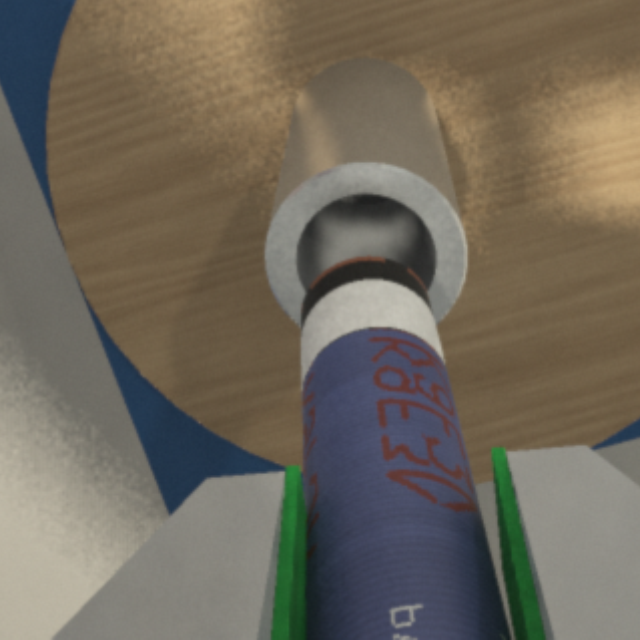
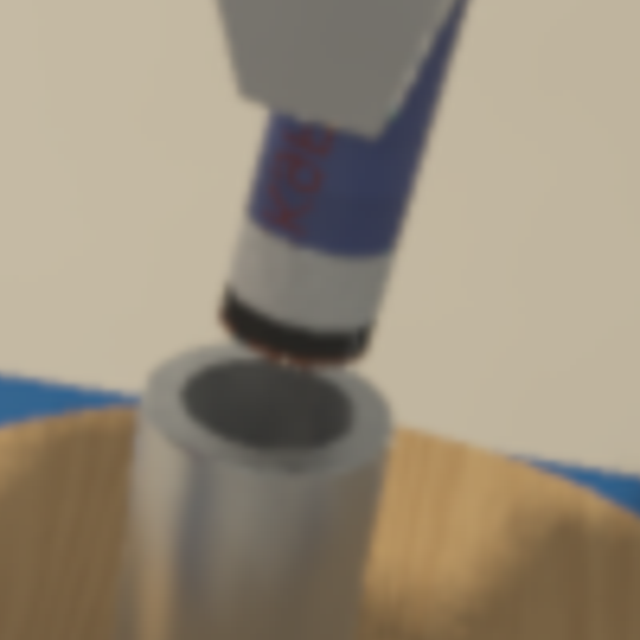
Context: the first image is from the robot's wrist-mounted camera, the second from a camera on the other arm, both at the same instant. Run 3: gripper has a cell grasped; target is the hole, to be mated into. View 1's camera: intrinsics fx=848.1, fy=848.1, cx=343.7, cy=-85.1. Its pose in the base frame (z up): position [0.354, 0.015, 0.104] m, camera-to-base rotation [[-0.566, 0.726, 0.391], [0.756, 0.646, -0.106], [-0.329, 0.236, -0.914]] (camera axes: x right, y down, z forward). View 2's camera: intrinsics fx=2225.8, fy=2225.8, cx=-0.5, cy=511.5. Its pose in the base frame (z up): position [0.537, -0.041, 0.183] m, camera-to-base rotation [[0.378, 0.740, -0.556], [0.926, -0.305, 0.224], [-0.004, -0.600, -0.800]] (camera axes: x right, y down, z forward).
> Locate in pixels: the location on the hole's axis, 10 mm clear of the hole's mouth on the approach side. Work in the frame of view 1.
[366, 310]
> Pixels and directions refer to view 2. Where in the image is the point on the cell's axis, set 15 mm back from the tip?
[332, 186]
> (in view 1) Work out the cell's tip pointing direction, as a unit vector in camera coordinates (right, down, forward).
[-0.06, -0.22, 0.97]
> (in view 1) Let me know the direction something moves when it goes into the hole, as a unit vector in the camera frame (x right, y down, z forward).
[0.02, -0.15, 0.99]
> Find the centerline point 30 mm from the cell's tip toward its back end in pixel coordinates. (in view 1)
[400, 579]
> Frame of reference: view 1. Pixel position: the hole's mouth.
[366, 259]
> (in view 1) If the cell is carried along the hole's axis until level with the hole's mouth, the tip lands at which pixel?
[365, 270]
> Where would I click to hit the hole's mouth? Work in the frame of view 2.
[268, 403]
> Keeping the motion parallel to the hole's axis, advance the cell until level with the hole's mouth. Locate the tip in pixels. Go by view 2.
[280, 408]
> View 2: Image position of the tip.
[292, 333]
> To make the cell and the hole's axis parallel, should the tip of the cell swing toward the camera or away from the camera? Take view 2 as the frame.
Away
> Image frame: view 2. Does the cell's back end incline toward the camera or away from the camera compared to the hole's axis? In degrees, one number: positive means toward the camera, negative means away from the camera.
-3
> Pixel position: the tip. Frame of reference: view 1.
[365, 311]
